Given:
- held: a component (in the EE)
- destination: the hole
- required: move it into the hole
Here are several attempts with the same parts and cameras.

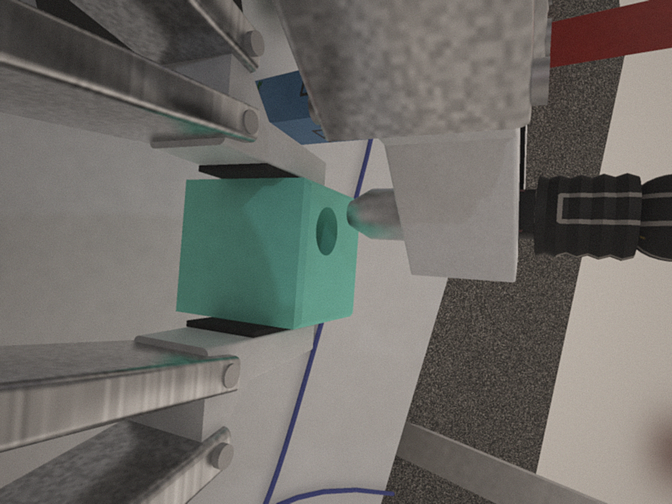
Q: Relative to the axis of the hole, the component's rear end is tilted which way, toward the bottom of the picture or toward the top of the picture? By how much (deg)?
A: 0 deg
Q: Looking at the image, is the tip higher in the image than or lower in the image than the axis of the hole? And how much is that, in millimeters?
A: Higher, 4.5 mm
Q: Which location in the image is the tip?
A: (352, 213)
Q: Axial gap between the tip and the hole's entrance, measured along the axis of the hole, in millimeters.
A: 6.8 mm

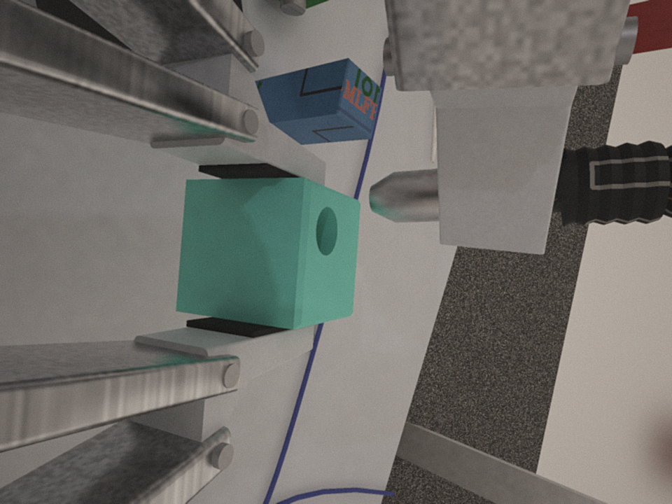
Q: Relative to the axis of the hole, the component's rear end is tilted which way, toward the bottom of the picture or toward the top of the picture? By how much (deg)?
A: Up, 4 deg
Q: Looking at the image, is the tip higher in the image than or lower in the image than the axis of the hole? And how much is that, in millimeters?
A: Higher, 8.2 mm
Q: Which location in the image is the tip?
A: (373, 198)
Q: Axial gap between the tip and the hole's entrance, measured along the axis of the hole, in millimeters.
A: 11.2 mm

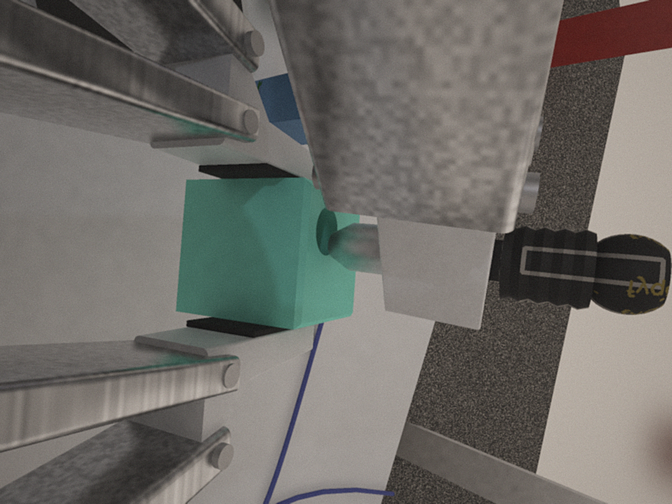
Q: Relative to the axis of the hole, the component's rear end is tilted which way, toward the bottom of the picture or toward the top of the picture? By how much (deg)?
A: Down, 2 deg
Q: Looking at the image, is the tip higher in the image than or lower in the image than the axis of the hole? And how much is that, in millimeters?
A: Lower, 3.3 mm
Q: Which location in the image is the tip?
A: (333, 244)
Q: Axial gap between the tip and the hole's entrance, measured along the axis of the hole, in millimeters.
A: 1.1 mm

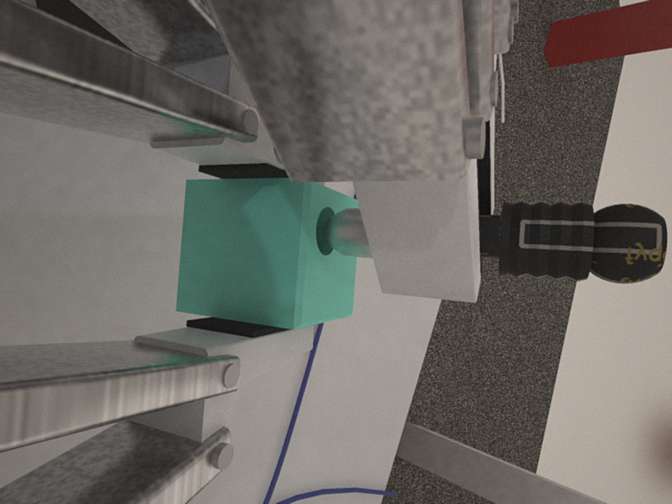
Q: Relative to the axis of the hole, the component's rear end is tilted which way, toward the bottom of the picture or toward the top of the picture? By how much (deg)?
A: 0 deg
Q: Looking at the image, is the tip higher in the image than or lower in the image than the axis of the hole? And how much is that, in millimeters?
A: 0.0 mm
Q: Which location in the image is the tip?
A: (327, 231)
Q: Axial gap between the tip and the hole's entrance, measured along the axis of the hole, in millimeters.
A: 0.1 mm

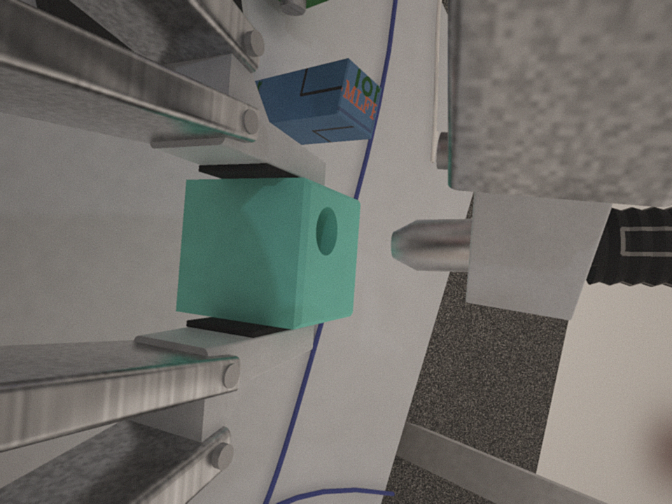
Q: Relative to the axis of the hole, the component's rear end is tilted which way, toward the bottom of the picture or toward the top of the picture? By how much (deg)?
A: Up, 3 deg
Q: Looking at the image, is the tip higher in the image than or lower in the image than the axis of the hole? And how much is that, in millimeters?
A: Lower, 2.6 mm
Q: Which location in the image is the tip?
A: (393, 245)
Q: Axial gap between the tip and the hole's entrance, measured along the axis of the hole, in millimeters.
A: 16.8 mm

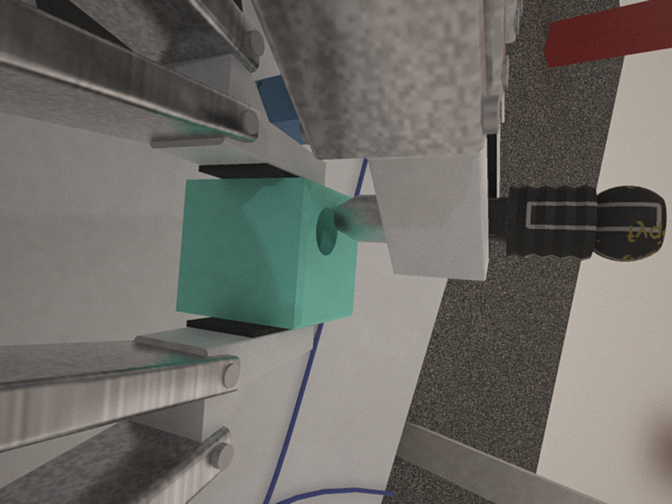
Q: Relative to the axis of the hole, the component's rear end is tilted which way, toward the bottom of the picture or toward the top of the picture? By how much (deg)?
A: 0 deg
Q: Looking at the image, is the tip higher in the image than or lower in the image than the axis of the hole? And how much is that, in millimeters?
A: Higher, 3.5 mm
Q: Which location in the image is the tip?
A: (339, 217)
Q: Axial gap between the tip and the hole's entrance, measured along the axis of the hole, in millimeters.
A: 1.0 mm
